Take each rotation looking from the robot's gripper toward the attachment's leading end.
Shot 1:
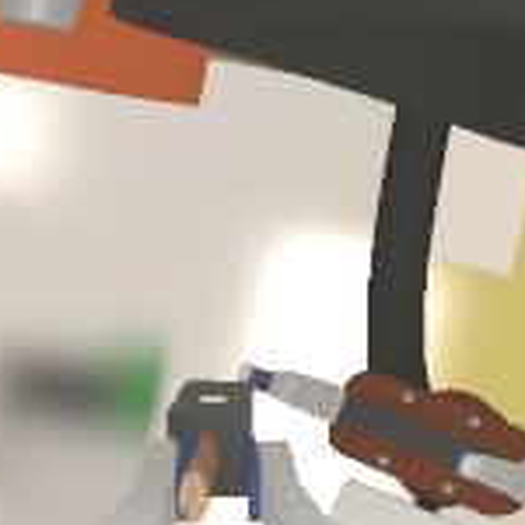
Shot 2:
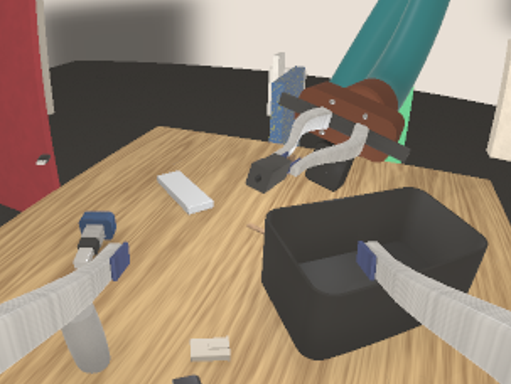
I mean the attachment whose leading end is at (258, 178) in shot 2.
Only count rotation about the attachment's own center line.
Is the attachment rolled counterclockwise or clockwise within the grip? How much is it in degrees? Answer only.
0.0°
